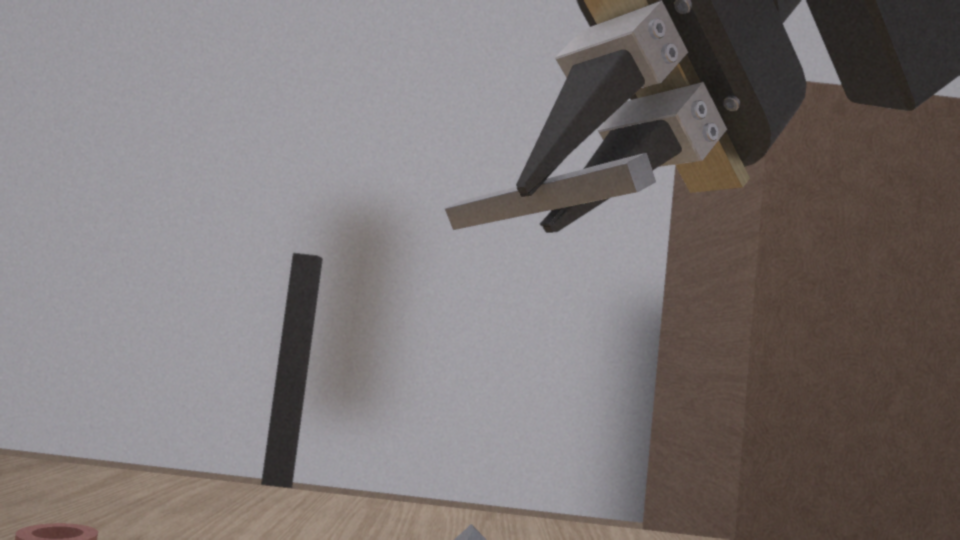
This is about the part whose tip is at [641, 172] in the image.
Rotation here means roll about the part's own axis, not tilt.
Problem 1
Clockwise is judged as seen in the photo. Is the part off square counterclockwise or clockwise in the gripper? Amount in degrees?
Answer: 19° clockwise
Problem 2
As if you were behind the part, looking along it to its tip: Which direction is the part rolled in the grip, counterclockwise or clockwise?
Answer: counterclockwise
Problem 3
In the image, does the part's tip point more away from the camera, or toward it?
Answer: toward
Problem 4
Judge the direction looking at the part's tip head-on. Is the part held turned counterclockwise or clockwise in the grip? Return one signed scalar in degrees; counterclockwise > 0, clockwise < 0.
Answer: -19
